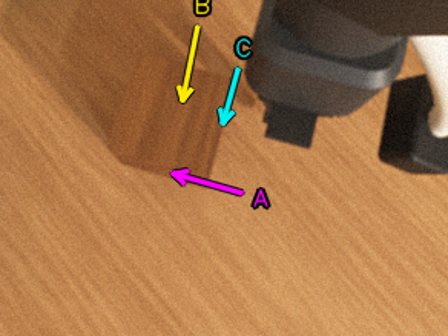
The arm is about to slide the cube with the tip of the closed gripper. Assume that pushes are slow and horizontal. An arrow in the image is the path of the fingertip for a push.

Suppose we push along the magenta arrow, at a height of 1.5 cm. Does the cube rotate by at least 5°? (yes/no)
yes
